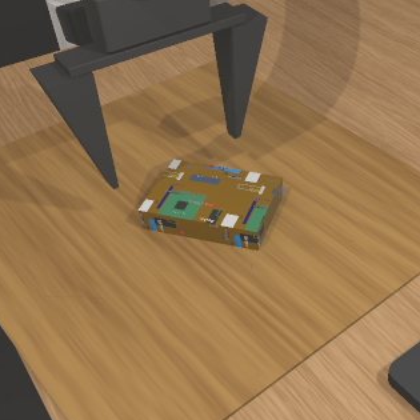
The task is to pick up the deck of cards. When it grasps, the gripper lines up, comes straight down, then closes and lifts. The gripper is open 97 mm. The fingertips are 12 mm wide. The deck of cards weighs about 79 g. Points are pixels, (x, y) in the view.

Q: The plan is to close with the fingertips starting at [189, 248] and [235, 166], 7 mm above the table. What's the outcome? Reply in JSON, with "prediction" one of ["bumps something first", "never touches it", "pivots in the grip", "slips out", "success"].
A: {"prediction": "success"}
